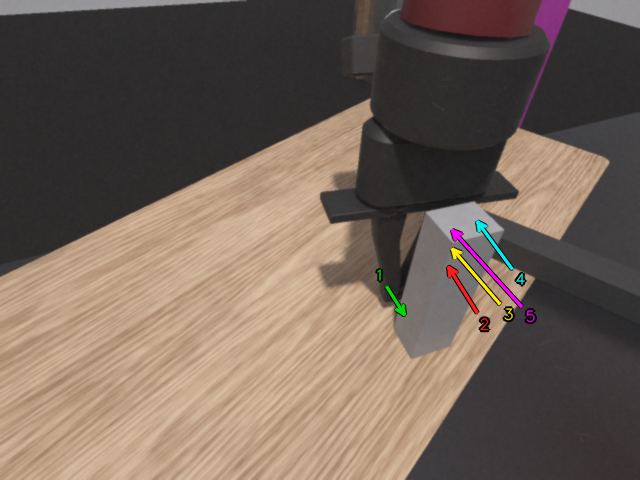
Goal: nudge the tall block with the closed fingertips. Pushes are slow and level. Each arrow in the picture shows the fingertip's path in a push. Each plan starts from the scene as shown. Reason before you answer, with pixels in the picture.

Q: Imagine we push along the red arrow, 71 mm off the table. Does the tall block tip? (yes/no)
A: Center of mass: [439, 288]
Path: [476, 312] to [448, 267]
The push is 71 mm up, and the edge of the base is 12 mm past the center of mass.
Tipping takes table friction over about 0.2, and most tables have more.
Answer: yes

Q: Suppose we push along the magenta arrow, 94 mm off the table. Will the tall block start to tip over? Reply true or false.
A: Center of mass: [439, 288]
Path: [521, 306] to [452, 230]
The push is 94 mm up, and the edge of the base is 12 mm past the center of mass.
Tipping takes table friction over about 0.1, and most tables have more.
Answer: true
